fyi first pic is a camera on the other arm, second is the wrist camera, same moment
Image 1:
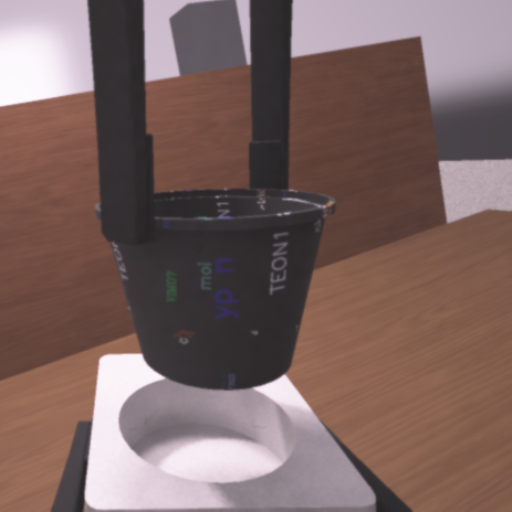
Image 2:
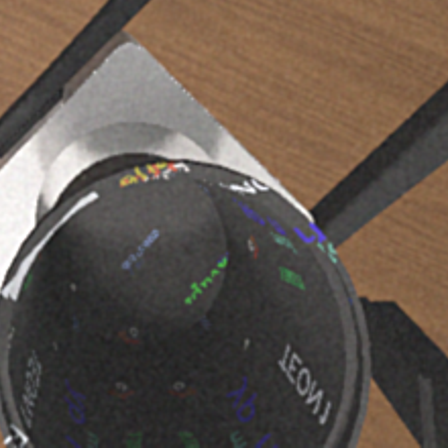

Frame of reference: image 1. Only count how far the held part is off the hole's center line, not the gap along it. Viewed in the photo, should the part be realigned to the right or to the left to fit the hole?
Left
